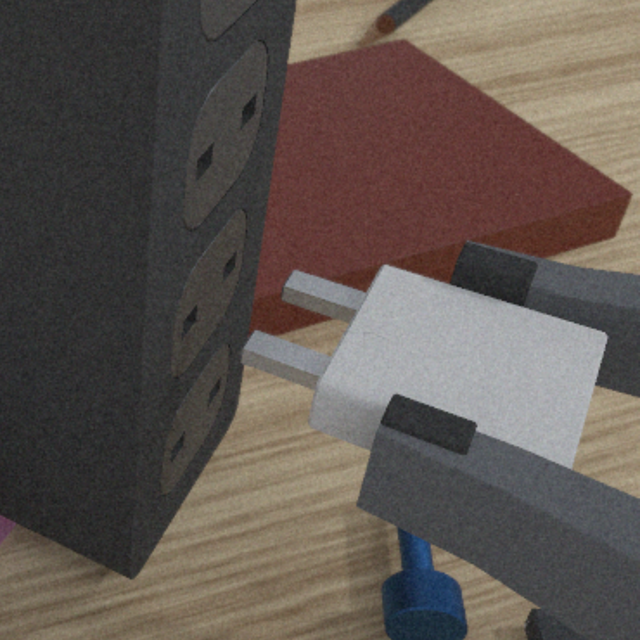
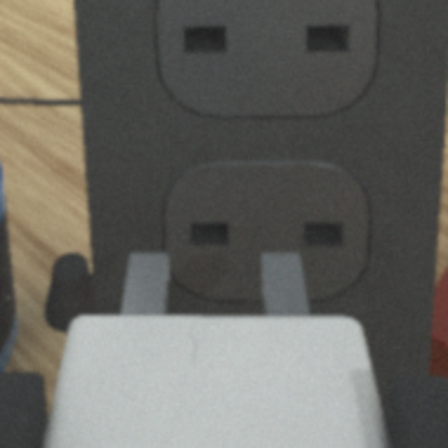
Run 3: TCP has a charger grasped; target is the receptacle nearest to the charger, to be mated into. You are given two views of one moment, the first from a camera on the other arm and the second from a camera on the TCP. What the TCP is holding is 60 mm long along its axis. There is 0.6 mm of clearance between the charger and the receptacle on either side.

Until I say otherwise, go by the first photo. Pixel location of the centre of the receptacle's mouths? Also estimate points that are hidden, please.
[210, 293]
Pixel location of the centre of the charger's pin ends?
[266, 313]
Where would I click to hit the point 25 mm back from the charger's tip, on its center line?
[388, 355]
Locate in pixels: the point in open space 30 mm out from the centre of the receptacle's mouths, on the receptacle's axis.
[341, 338]
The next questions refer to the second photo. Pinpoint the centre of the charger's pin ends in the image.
[214, 261]
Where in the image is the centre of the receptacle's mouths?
[266, 234]
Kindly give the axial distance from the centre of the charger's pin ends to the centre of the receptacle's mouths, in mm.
16
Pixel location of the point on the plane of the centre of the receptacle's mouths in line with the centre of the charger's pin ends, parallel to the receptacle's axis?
[214, 196]
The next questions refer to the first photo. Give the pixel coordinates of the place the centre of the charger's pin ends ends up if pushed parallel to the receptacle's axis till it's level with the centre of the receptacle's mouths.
[194, 288]
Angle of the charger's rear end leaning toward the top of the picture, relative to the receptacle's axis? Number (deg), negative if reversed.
0
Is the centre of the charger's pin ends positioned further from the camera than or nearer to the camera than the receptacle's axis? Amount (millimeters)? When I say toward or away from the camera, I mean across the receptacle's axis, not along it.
13 mm nearer
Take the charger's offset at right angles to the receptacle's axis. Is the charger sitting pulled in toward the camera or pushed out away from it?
Pulled in toward the camera, 13 mm.
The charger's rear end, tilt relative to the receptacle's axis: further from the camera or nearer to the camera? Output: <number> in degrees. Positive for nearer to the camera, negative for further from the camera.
0
